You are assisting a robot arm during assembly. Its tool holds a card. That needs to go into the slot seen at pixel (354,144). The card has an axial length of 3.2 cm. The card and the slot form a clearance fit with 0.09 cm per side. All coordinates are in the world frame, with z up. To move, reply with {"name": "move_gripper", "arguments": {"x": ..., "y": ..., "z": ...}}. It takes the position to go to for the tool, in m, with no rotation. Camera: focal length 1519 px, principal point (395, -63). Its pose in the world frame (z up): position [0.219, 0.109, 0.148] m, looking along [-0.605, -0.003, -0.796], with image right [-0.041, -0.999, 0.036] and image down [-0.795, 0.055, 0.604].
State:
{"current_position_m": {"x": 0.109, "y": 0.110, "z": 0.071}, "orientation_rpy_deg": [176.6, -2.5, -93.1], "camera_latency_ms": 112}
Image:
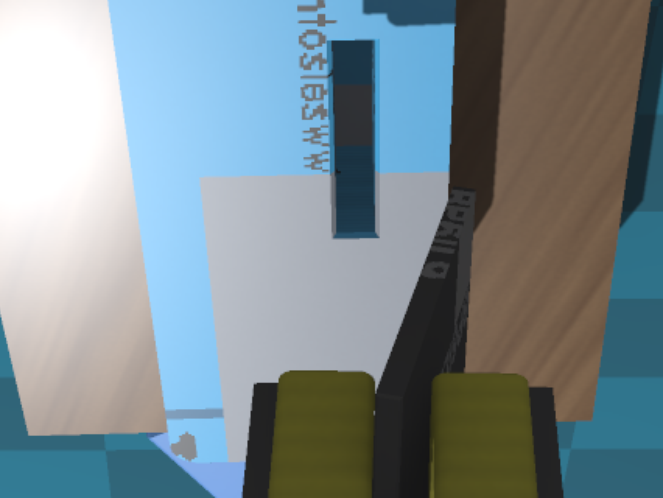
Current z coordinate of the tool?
0.071 m
